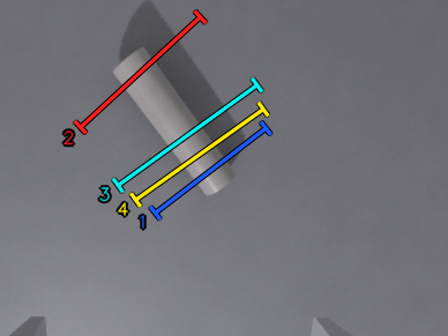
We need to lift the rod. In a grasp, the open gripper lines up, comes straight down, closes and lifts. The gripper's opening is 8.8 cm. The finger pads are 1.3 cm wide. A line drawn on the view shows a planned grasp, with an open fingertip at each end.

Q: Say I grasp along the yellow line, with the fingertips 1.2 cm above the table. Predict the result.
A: It's held firmly, and lifts cleanly.
